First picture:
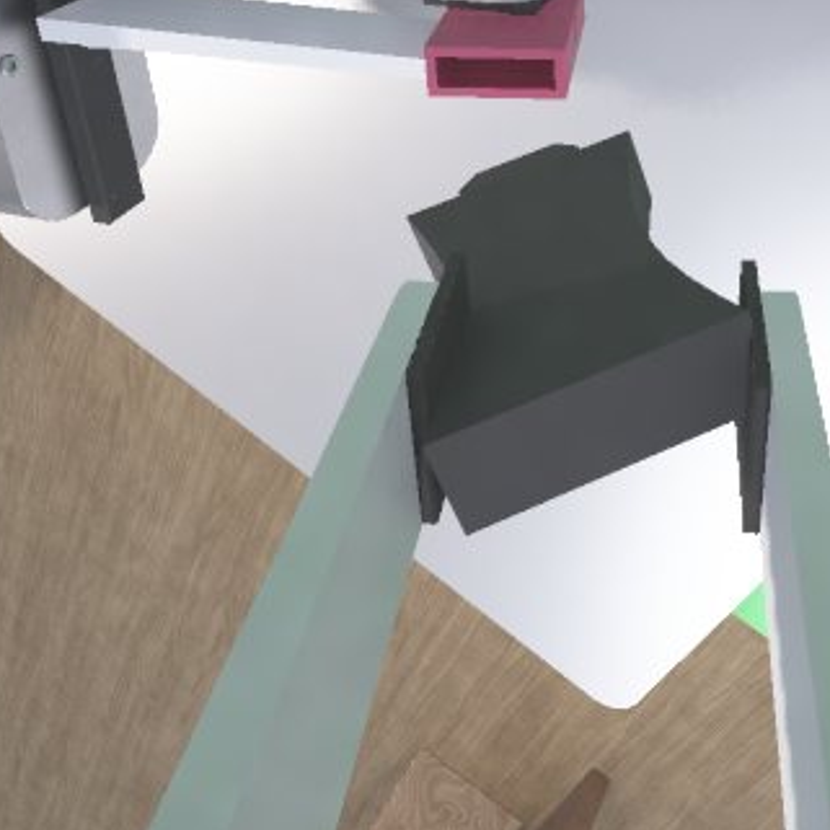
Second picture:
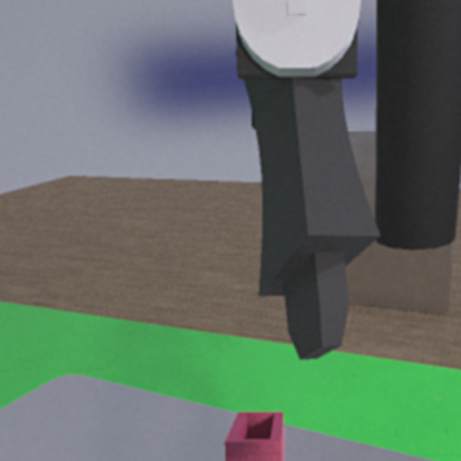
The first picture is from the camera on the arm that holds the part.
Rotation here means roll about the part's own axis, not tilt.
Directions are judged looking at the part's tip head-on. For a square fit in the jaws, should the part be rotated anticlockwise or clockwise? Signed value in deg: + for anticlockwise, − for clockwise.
18
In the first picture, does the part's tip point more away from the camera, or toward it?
Away
